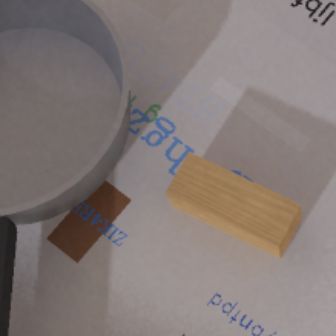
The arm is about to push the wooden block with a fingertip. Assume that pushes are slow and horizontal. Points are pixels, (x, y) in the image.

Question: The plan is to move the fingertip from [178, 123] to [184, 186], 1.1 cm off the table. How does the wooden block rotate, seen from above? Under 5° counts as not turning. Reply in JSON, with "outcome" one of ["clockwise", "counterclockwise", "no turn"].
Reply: {"outcome": "counterclockwise"}
